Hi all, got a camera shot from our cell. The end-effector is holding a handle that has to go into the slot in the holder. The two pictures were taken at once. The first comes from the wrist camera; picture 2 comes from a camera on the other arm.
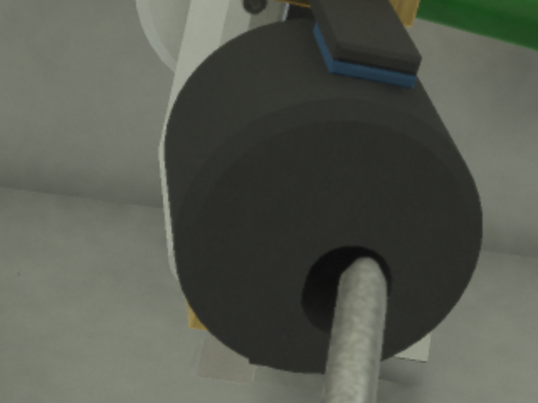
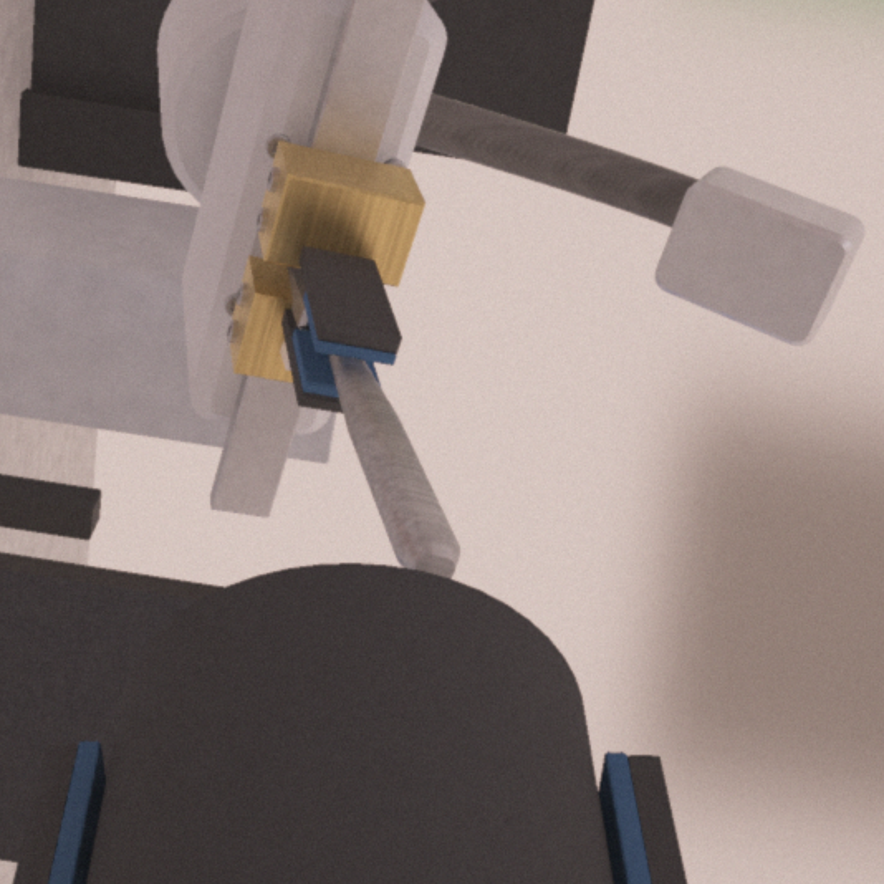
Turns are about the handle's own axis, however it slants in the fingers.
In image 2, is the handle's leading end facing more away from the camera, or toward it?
Toward

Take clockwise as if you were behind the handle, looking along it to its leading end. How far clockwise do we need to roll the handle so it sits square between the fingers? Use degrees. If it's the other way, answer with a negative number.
+4.9

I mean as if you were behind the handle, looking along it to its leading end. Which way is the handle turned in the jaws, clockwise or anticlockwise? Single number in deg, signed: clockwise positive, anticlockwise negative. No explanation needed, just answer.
-4.9

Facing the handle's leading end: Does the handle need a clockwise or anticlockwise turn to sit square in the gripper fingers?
Anticlockwise
